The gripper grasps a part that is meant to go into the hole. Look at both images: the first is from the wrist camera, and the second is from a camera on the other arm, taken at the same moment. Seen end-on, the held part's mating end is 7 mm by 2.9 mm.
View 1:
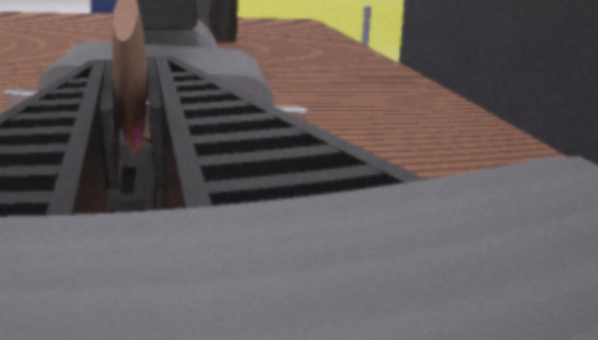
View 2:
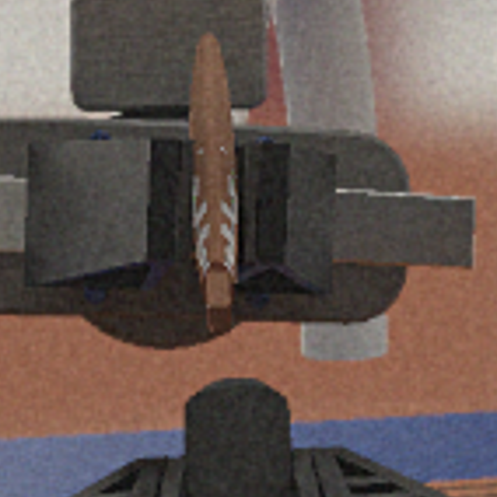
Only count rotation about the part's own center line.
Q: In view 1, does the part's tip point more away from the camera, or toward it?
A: away
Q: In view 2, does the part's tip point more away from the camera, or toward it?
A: toward
